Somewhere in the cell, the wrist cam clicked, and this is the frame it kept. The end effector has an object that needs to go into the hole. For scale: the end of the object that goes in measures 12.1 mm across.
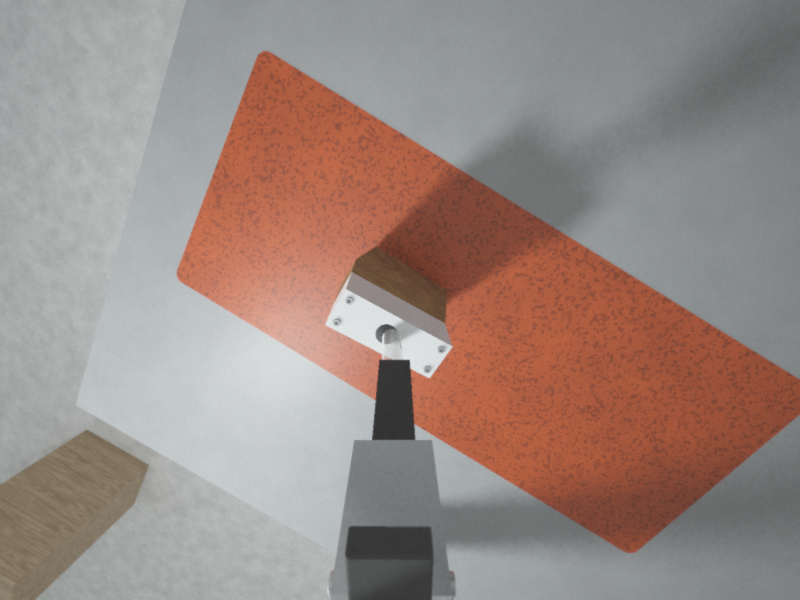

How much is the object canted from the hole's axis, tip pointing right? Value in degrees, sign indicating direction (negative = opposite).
-1

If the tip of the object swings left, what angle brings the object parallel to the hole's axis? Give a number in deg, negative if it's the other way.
-1

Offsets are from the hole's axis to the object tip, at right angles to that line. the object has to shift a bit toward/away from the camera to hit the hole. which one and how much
toward, 2 mm

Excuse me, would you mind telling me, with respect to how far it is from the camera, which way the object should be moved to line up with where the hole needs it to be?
Nearer the camera

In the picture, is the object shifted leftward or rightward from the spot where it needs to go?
It's shifted rightward.

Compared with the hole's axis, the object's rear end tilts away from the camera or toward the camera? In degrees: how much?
away, 2°

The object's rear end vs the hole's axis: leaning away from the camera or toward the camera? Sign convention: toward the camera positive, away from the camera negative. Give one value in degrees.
-2

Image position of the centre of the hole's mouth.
[386, 334]

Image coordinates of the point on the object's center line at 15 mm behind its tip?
[392, 348]

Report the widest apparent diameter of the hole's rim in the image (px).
22 px

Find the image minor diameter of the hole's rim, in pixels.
20 px

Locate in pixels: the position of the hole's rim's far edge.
[386, 344]

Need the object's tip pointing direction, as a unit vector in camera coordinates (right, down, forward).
[-0.02, -0.40, 0.92]

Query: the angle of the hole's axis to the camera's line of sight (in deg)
26°

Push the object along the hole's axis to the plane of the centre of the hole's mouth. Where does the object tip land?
[391, 336]
